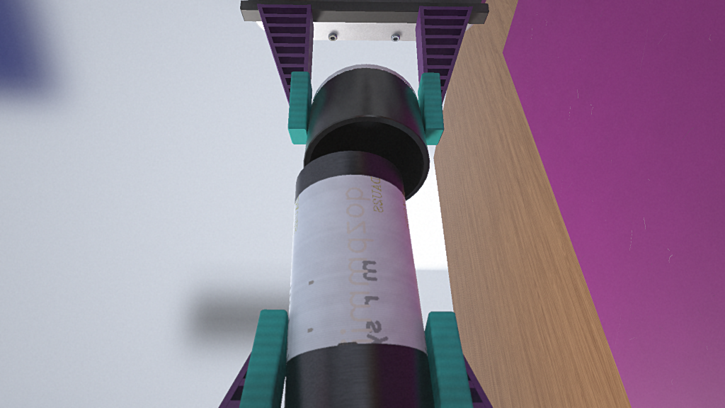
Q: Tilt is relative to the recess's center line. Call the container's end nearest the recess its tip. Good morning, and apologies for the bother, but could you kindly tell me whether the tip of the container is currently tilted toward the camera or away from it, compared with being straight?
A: Toward
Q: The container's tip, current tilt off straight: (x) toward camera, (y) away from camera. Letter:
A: x
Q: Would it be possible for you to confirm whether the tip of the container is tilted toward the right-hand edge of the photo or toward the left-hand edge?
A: It is tilted toward the left-hand edge.
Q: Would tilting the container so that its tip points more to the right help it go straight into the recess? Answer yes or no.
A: yes
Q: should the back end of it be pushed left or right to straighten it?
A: left
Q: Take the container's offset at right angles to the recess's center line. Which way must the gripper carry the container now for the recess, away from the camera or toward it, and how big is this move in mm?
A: Toward the camera, 2.8 mm.
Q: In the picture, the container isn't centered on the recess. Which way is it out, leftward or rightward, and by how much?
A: Leftward, 6.8 mm
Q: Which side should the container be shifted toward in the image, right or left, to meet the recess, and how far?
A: Right, 6.8 mm
